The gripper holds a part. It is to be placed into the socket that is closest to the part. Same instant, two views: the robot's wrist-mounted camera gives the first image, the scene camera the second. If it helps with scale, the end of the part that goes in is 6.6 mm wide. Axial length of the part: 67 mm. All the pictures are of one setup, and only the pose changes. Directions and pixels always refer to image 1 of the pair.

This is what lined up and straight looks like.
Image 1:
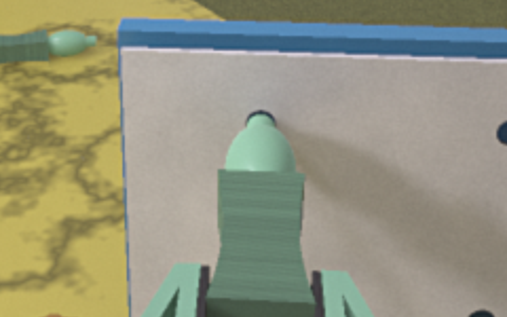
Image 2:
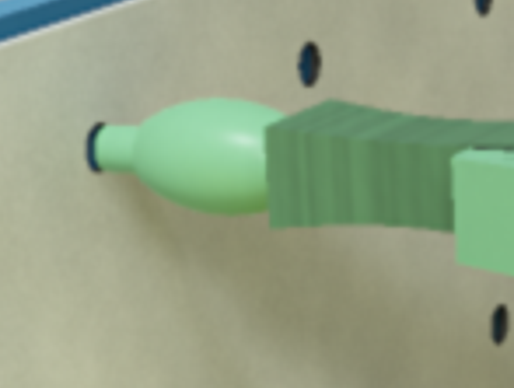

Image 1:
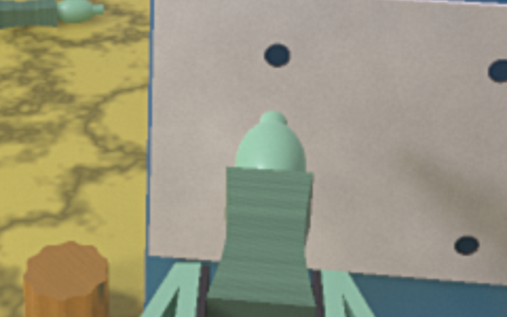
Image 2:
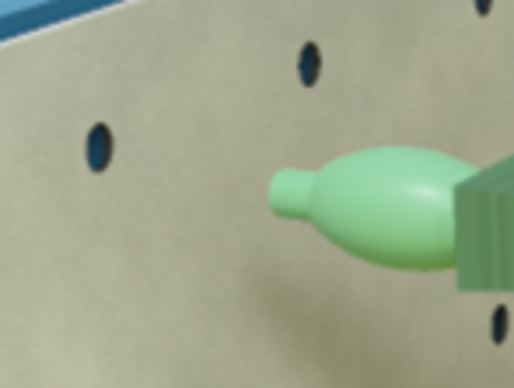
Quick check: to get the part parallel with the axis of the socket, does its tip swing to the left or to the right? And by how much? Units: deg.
2.6 degrees left
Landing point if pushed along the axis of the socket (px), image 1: [272, 68]
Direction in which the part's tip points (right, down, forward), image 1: [0.12, -0.39, 0.91]

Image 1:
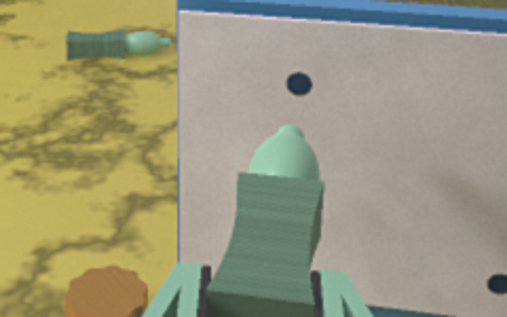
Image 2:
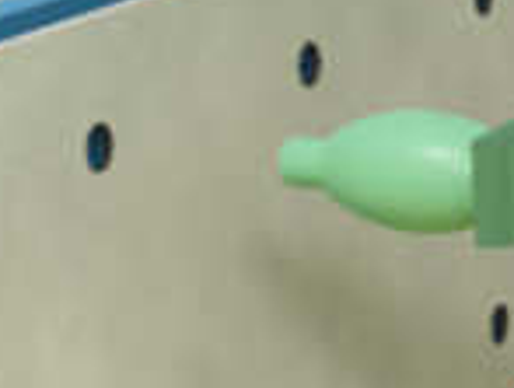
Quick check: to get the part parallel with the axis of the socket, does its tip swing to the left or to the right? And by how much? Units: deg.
0.0 degrees
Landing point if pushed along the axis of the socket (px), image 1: [299, 84]
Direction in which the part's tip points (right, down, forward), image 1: [0.19, -0.33, 0.93]

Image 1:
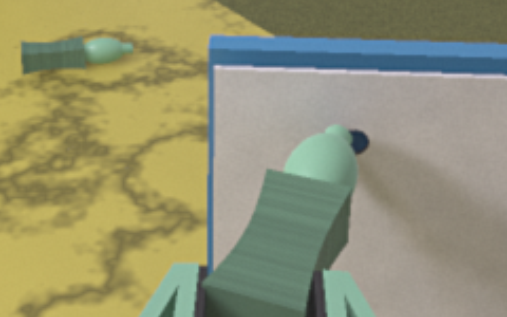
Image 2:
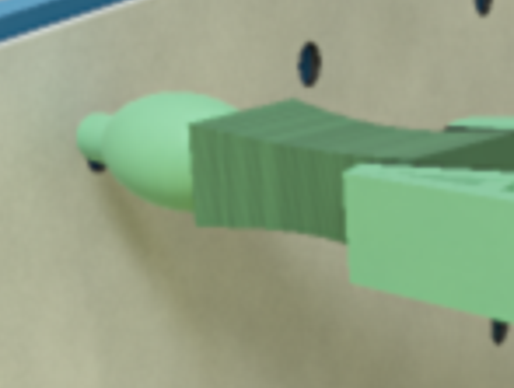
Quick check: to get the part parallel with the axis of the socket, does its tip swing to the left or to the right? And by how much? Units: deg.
16.9 degrees left
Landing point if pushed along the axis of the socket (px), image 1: [337, 132]
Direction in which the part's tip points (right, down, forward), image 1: [0.37, -0.34, 0.86]
